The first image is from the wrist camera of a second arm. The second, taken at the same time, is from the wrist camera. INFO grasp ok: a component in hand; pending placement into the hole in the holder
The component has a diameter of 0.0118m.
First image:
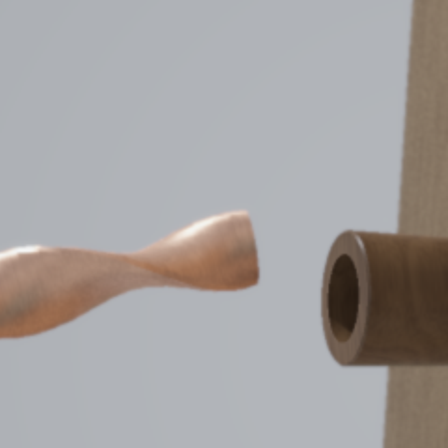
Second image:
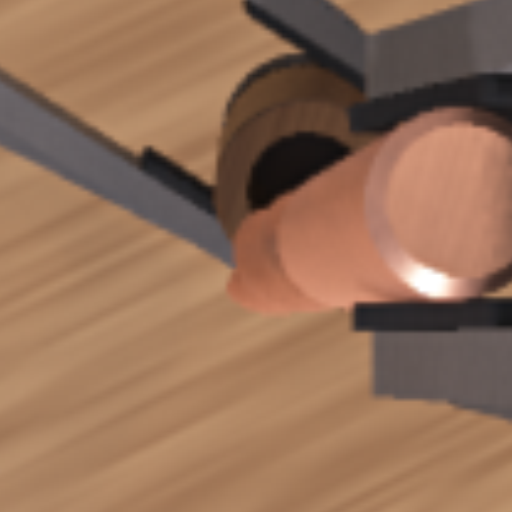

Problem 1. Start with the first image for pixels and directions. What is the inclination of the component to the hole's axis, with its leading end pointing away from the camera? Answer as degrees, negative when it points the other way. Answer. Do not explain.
4
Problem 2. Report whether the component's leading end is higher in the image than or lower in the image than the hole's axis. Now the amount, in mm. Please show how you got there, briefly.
Leading end at (250, 248), hole at (342, 298)
Gap along the axis ≈ 15.0 mm
Pushed straight in, it lands at (344, 253)
Its miss has a component of 44.5 px toward the top of the picture
Scale that way ≈ 6.22 px/mm
Offset = 44.5 / 6.22 = 7.2 mm
Final answer: 7.2 mm higher
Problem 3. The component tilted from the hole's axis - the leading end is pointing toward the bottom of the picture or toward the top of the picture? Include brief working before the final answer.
Leading end at (250, 248)
30 mm back along its center line: (38, 289)
If it were straight, that would be at (30, 235)
The difference has a component of 54.1 px toward the bottom of the picture
At about 7.39 px/mm, that's 54.1 / 7.39 = 7.3 mm
Its rear end leans asin(7.3 / 30) = 14° that way, so its leading end points toward the top of the picture
Final answer: Up
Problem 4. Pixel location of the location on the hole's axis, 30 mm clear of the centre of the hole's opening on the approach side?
(145, 291)
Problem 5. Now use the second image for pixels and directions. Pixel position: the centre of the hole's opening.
(307, 191)
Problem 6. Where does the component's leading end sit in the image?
(269, 263)
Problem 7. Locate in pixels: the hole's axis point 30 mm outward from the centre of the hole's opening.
(311, 241)
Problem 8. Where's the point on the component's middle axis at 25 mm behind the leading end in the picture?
(293, 256)
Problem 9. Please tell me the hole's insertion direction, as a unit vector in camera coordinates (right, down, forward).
[-0.05, -0.21, 0.98]
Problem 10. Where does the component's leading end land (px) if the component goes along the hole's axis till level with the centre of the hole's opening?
(270, 237)
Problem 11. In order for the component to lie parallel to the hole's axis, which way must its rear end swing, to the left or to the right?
Left
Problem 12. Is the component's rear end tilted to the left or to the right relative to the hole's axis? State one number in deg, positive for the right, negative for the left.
6
